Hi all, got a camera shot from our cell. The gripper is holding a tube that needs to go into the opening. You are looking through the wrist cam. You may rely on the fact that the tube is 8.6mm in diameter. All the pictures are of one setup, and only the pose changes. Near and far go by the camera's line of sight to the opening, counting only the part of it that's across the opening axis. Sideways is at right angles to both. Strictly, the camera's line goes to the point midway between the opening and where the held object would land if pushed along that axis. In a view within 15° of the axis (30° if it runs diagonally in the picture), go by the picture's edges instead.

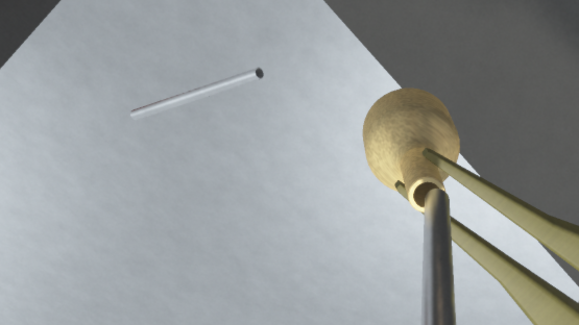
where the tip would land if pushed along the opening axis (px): (435, 194)
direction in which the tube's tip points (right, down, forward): [0.01, -0.38, 0.92]
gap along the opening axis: 6 mm

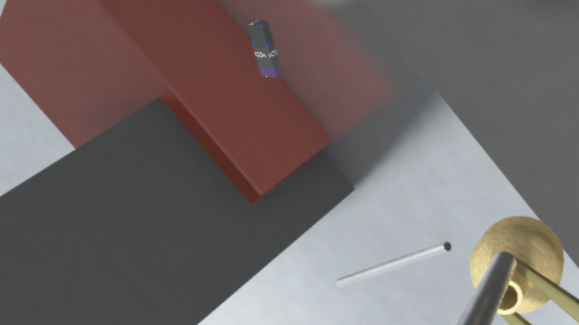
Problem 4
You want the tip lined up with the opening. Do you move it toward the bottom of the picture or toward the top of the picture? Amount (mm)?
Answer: 13 mm down
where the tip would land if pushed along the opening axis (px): (504, 261)
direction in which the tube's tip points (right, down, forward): [0.17, -0.23, 0.96]
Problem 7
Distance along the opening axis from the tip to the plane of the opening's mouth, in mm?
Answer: Unclear when looking along the axis: roughly 0 to 33 mm. A side view would settle it.

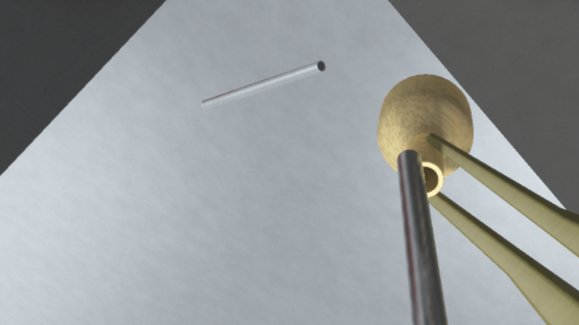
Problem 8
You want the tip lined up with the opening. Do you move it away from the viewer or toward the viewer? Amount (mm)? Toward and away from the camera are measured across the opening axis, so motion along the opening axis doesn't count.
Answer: 7 mm away
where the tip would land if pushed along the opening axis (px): (409, 159)
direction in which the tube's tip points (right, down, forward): [-0.06, -0.48, 0.88]
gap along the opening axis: 2 mm

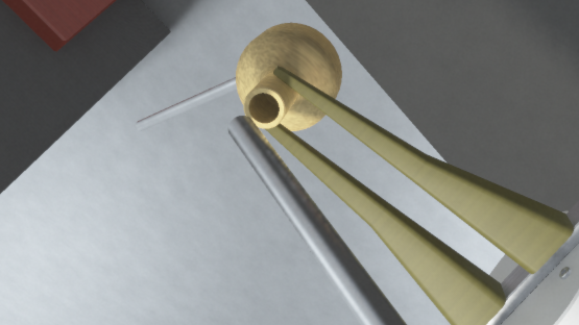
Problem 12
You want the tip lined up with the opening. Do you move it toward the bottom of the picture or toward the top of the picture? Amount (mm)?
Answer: 5 mm up
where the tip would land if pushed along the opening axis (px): (245, 123)
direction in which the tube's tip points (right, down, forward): [-0.43, -0.53, 0.73]
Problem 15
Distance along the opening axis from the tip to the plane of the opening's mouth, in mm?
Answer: Unclear when looking along the axis: roughly 2 to 35 mm. A side view would settle it.

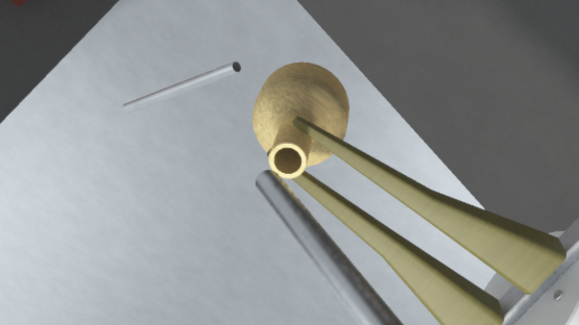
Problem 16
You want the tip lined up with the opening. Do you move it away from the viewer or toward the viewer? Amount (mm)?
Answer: 2 mm toward
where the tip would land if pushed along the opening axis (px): (275, 161)
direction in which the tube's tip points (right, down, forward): [-0.39, -0.42, 0.82]
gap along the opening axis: 22 mm

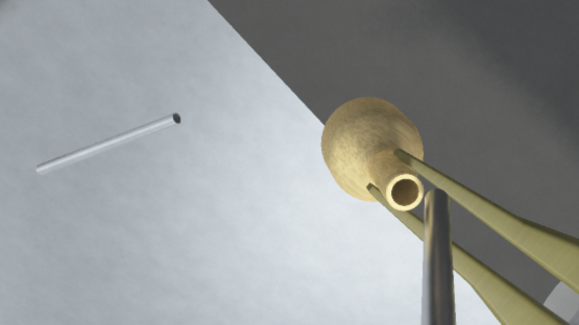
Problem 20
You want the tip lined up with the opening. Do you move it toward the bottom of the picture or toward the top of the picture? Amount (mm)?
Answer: 3 mm up
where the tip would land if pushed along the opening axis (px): (435, 199)
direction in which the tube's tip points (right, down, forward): [0.01, -0.38, 0.92]
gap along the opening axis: 2 mm

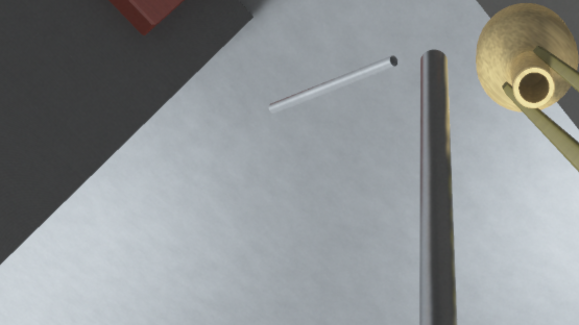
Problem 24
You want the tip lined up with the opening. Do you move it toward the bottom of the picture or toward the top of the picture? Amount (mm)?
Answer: 8 mm down
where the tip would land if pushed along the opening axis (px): (434, 60)
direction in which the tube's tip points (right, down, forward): [0.00, -0.69, 0.73]
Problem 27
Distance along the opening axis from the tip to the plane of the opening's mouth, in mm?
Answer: Unclear when looking along the axis: roughly 0 to 30 mm. A side view would settle it.

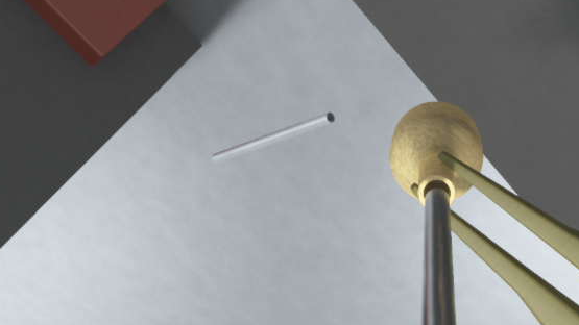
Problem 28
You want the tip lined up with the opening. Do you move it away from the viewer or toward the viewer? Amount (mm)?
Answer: 0 mm
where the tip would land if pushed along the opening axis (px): (436, 193)
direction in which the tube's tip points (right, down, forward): [0.01, -0.38, 0.92]
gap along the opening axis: 9 mm
